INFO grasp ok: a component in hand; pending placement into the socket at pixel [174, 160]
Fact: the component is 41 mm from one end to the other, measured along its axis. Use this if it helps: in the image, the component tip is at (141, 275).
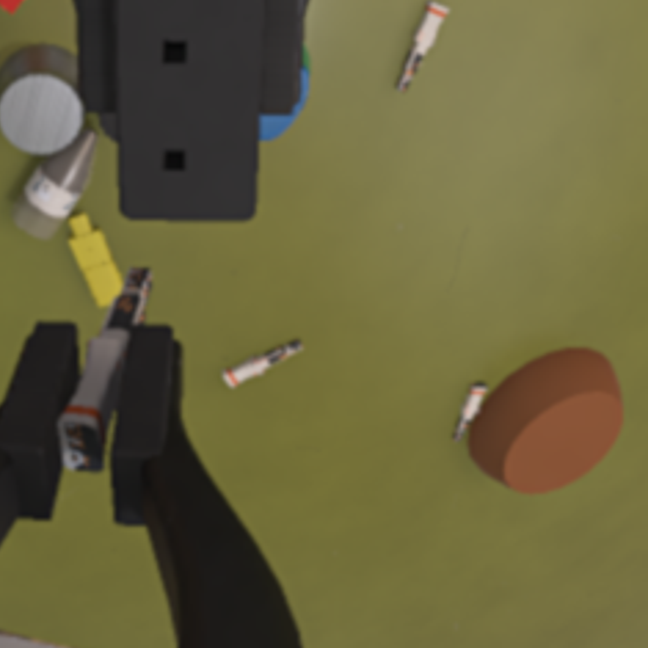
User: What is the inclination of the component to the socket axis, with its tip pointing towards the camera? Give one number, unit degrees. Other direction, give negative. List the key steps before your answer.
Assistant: Tip at (141, 275)
30 mm back along its center line: (98, 395)
If it were straight, that would be at (126, 385)
The difference has a component of 14.4 px farther from the camera
At about 5.21 px/mm, that's 14.4 / 5.21 = 2.8 mm
Its rear end leans asin(2.8 / 30) = 5° that way, so its tip points closer to the camera
=> 5

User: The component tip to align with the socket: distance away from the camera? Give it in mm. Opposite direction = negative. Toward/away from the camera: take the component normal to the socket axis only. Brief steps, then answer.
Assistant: Tip at (141, 275), socket at (174, 160)
Gap along the axis ≈ 12.3 mm
Pushed straight in, it lands at (146, 240)
Its miss has a component of 82.4 px farther from the camera
Scale that way ≈ 4.9 px/mm
Offset = 82.4 / 4.9 = 16.8 mm
=> -16.8

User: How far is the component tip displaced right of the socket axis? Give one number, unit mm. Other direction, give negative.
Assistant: -3.3
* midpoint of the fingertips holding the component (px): (105, 357)
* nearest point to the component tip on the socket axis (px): (171, 191)
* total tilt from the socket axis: 9 degrees
